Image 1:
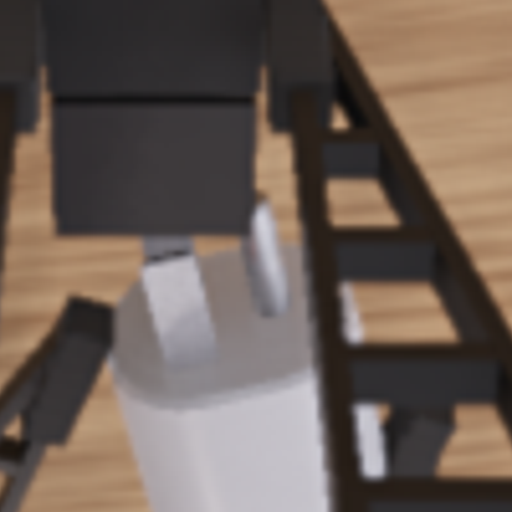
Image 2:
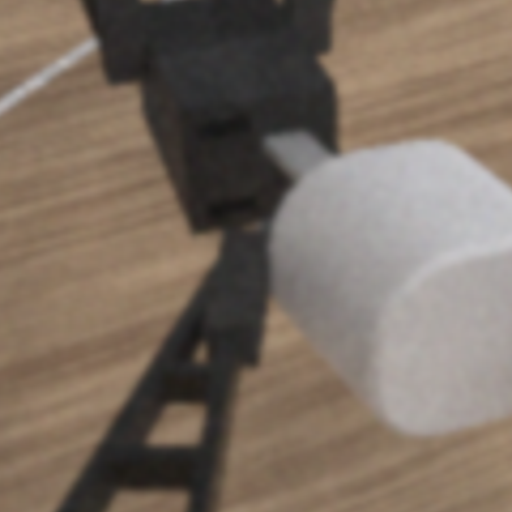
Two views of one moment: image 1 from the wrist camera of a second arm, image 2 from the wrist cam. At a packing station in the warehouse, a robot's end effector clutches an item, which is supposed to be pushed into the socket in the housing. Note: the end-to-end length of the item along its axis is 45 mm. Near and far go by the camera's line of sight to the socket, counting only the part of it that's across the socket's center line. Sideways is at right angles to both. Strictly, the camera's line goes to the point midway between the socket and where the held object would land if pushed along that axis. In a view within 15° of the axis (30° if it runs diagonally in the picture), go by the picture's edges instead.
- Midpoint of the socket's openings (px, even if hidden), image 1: [153, 179]
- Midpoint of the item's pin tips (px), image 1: [201, 210]
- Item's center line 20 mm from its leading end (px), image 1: [230, 330]
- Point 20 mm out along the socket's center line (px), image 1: [153, 305]
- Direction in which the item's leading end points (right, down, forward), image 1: [-0.20, -0.82, -0.54]
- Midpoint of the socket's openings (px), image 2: [264, 161]
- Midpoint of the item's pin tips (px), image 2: [312, 175]
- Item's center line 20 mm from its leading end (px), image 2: [383, 240]
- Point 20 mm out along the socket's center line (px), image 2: [301, 232]
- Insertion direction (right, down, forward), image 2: [-0.33, -0.48, 0.81]
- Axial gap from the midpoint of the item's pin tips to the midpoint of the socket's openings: 5.2 mm
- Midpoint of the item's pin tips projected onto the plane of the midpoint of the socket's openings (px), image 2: [303, 158]
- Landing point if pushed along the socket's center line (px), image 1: [202, 176]

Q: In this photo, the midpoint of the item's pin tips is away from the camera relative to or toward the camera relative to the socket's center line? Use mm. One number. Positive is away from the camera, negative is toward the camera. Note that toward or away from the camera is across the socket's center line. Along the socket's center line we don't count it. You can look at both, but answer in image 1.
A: 0.6

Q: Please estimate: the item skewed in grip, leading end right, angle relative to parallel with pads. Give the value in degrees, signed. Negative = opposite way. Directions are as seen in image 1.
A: -30

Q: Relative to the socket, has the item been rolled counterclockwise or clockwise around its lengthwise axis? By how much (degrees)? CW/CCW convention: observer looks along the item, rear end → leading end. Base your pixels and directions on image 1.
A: 7° clockwise

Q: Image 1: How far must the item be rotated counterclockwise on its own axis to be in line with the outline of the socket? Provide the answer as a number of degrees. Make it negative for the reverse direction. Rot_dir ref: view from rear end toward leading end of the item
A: 7
